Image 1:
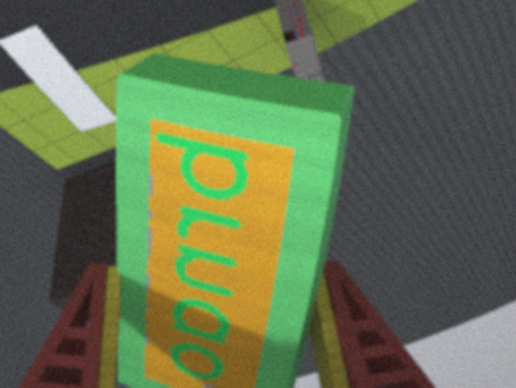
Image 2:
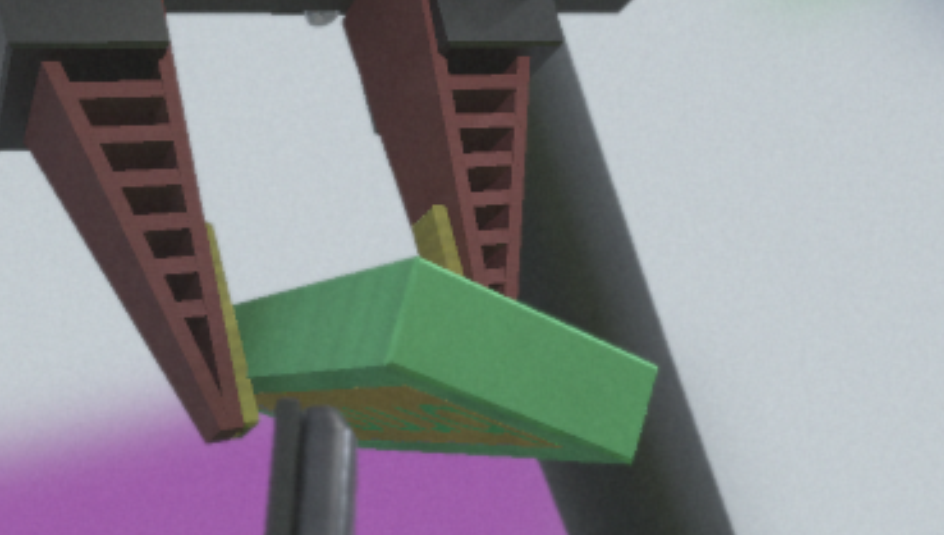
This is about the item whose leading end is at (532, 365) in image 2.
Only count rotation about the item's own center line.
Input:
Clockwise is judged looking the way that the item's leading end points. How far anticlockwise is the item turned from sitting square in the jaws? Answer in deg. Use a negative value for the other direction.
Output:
+27
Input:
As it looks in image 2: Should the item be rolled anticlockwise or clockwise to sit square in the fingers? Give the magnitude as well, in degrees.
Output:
27° anticlockwise
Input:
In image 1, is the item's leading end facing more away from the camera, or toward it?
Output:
toward
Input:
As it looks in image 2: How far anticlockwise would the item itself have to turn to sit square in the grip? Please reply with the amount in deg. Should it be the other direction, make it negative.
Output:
+27
